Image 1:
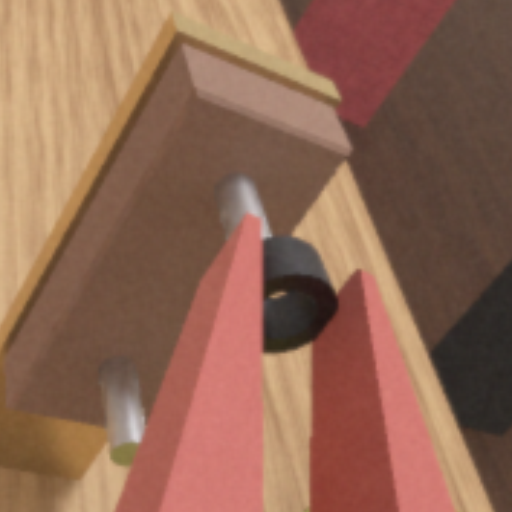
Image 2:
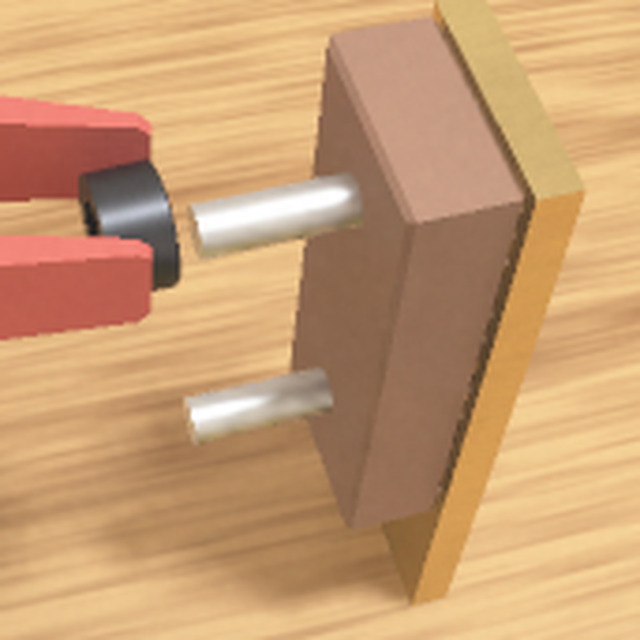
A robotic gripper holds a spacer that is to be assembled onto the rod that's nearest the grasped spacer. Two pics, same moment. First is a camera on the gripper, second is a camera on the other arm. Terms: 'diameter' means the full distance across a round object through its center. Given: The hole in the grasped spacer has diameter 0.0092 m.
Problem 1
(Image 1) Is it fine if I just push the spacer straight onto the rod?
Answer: No. Shift the spacer 1.4 mm left and 2.3 mm away from the camera. Then guide it straight on.
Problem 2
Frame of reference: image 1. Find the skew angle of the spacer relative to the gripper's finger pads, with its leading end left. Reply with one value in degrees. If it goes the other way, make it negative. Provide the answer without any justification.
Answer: 17
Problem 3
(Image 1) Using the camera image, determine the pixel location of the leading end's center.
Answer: (270, 275)
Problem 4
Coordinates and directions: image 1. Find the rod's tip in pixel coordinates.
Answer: (259, 271)
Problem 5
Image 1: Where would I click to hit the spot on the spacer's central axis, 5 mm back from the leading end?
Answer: (279, 299)
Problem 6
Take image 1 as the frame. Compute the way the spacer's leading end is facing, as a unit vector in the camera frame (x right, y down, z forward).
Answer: [-0.25, -0.69, 0.68]
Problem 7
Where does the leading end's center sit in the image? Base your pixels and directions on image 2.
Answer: (162, 222)
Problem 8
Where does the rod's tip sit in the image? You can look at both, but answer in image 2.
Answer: (195, 233)
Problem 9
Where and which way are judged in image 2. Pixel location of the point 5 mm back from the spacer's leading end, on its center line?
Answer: (121, 232)
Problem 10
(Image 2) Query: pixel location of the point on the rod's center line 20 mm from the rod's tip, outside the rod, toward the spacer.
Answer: (30, 268)
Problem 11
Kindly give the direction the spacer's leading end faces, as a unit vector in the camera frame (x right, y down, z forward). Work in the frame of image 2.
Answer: [0.96, -0.23, 0.17]
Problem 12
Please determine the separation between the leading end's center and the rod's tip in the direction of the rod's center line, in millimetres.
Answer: 3.8 mm
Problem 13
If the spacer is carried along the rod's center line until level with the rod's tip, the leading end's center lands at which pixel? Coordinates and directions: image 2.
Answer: (194, 215)
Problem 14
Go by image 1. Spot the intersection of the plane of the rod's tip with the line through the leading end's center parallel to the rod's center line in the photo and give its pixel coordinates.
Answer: (265, 258)
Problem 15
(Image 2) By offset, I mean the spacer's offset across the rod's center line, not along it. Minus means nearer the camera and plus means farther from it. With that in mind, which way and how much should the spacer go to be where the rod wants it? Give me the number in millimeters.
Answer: +1.8 mm
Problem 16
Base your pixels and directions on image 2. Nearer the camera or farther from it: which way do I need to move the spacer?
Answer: Farther from it.
